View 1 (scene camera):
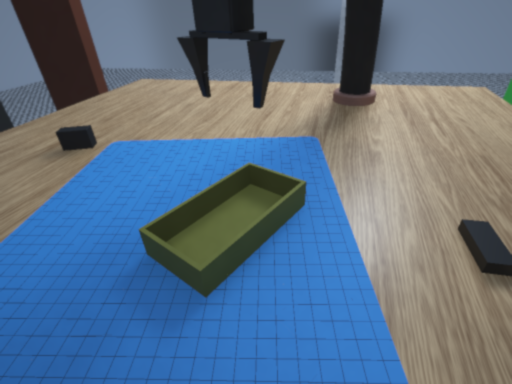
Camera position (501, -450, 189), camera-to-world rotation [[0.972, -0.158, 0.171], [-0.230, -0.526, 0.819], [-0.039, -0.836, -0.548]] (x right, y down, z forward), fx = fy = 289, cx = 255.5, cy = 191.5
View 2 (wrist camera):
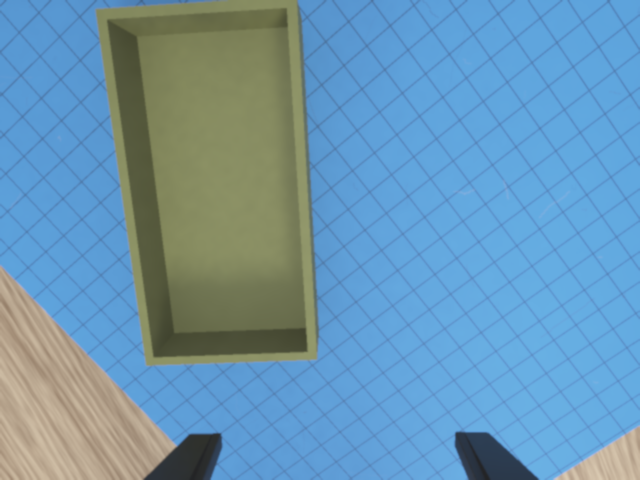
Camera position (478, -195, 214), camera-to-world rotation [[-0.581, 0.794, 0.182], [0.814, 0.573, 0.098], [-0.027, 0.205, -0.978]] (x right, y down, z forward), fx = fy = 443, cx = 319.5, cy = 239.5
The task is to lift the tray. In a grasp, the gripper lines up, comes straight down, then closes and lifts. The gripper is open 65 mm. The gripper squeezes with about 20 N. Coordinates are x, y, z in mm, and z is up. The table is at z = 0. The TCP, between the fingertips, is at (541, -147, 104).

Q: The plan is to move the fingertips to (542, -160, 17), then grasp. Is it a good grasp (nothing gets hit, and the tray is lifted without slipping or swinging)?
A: Yes.
